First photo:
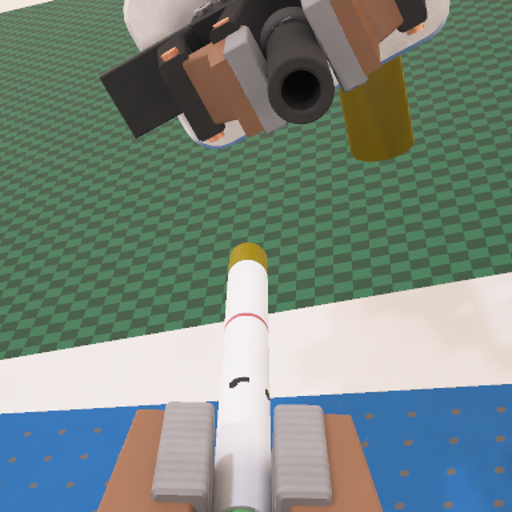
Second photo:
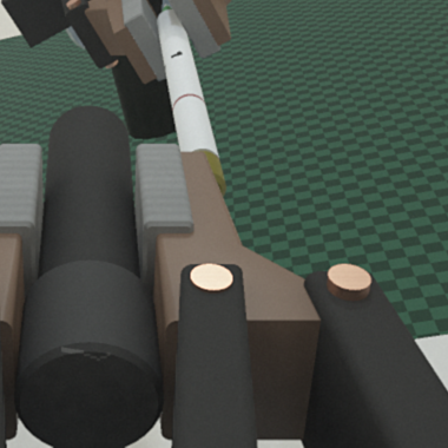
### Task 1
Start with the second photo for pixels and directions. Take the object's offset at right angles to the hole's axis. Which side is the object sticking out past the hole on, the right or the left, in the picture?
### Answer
right
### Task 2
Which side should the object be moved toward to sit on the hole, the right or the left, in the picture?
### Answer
left
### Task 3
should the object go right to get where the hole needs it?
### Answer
no
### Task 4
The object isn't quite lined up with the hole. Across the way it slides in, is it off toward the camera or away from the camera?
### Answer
away
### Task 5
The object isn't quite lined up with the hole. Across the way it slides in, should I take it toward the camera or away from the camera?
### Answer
toward
